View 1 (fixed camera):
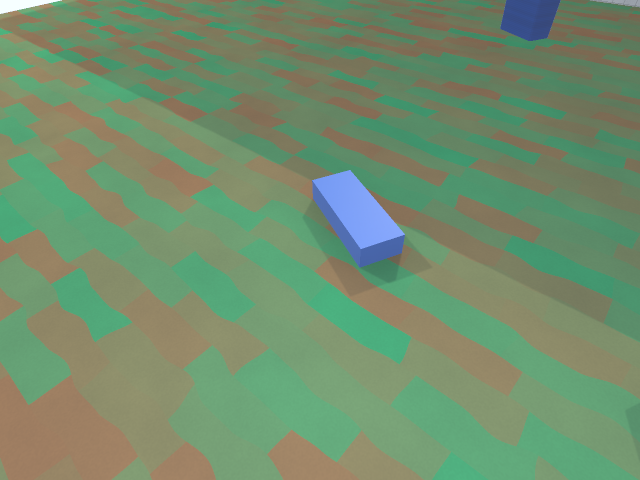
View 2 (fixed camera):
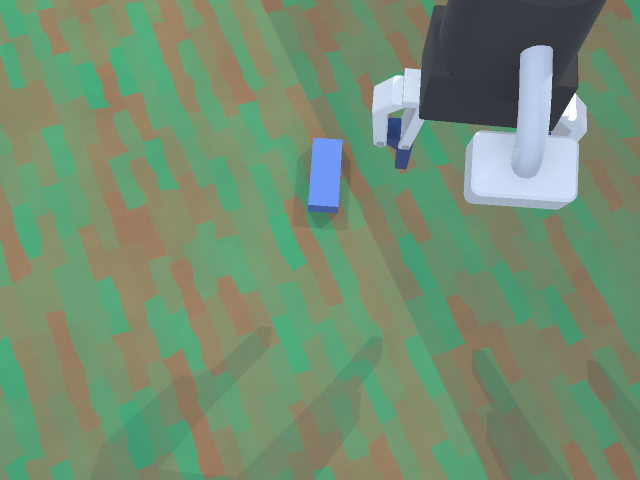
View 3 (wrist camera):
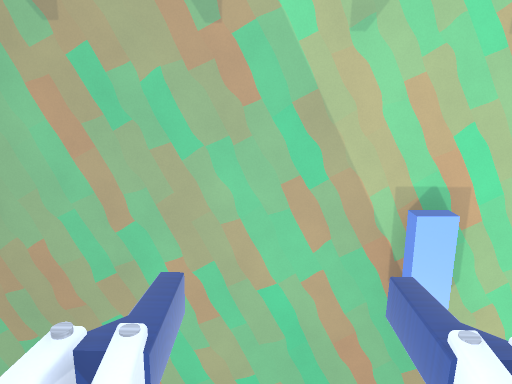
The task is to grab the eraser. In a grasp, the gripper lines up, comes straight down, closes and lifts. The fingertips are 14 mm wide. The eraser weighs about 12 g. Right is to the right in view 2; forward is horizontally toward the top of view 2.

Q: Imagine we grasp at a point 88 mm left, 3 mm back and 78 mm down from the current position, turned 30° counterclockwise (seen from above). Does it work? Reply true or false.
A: false
